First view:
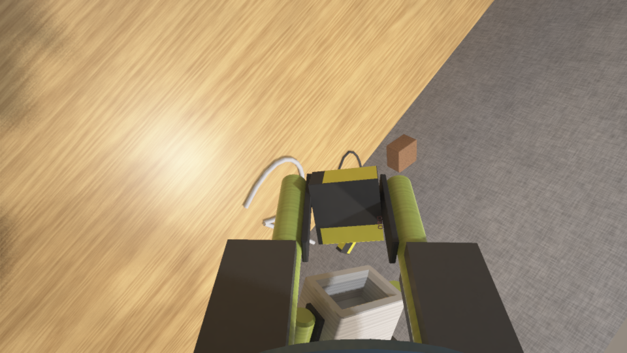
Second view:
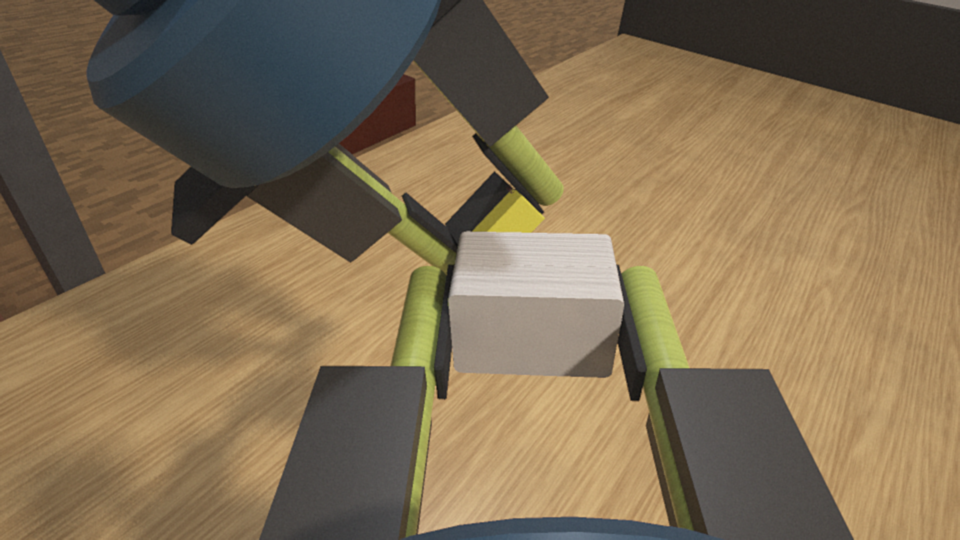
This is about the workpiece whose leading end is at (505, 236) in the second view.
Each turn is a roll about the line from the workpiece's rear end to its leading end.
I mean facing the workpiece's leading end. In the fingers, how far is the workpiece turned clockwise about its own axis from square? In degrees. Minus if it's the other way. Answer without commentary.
-4
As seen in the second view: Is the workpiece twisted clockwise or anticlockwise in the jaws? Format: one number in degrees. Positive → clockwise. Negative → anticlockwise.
-4
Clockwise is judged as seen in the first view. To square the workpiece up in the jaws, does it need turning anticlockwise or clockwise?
Anticlockwise
